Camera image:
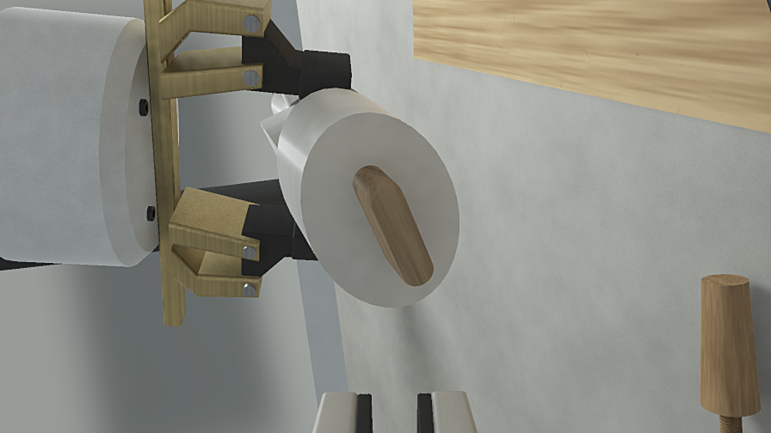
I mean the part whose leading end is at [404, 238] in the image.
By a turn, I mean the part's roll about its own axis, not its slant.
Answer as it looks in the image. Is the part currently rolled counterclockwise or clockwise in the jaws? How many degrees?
Counterclockwise, 26.7°
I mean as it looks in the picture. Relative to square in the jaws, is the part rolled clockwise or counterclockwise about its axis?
Counterclockwise
